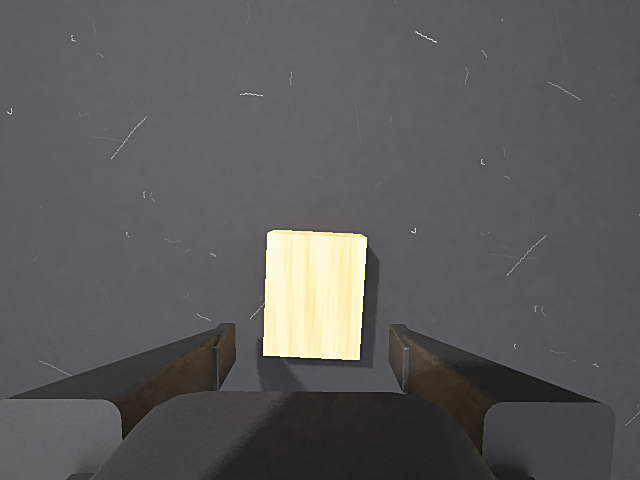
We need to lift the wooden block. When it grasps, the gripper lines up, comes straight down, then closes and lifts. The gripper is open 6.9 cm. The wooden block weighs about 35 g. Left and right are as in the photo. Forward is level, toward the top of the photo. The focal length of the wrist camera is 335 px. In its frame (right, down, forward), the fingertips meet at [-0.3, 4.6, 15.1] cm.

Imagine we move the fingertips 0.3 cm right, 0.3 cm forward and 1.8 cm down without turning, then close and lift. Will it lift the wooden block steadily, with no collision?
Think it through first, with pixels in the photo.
Open fingertips: [250, 322] and [387, 323]
Their height above the table: 0.9 cm
Way in: clear.
The fingers overlap it by 1.4 cm from their tips.
Width at the pads: 4.4 cm
Once gripped, the pads press on it head-on.
Weight: about 35 g
Center of mass: [314, 291], 1.7 cm horizontally from the middle of where it's gripped
The pads can hold that.
Answer: Yes.

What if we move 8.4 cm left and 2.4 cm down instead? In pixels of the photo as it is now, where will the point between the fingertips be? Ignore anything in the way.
[153, 324]

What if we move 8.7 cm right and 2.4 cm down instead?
[479, 324]
